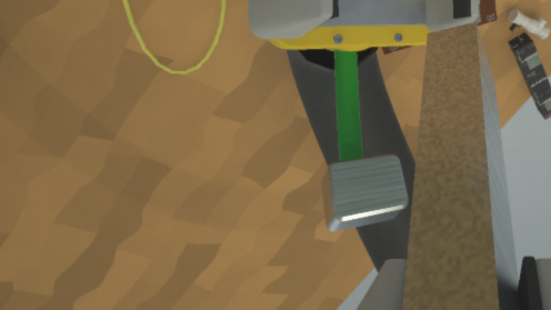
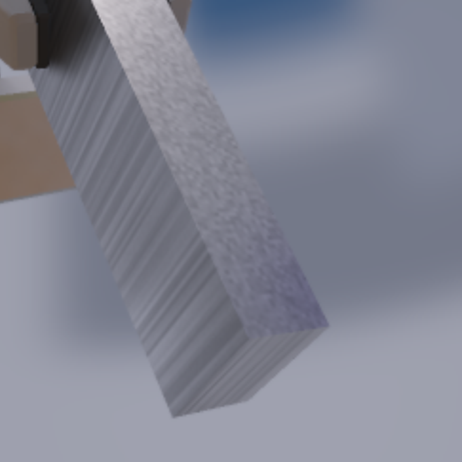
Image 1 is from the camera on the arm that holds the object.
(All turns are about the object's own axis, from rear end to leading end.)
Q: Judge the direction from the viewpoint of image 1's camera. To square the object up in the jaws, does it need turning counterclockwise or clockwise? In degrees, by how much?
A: Clockwise, 16 degrees
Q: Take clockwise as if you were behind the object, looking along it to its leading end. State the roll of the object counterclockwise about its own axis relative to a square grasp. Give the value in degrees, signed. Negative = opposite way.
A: 16
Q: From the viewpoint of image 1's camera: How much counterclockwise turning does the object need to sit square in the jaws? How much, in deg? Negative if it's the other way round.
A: -16
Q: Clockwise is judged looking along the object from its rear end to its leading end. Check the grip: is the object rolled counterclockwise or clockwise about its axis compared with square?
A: Counterclockwise
